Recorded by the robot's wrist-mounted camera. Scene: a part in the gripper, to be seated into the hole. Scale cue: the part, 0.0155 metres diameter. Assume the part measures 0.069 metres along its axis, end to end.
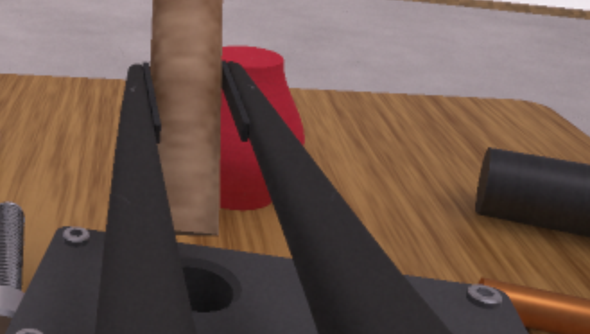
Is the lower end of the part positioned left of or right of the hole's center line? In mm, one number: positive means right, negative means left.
-3.7
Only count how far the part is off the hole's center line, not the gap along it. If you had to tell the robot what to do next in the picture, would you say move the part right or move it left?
I'd say move it right.
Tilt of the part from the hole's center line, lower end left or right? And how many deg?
right, 3 degrees
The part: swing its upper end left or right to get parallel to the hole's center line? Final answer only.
right
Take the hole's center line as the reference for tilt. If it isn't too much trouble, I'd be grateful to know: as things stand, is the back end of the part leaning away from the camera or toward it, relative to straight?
Away
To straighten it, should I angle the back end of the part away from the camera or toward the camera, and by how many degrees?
Toward the camera, 34 degrees
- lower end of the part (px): (180, 233)
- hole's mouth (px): (194, 283)
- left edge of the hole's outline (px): (155, 278)
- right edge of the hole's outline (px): (234, 288)
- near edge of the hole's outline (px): (193, 306)
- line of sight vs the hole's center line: 56 degrees
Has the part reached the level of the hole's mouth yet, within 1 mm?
no
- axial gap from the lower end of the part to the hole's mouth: 10.5 mm
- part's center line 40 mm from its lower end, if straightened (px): (195, 50)
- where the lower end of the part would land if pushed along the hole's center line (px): (177, 276)
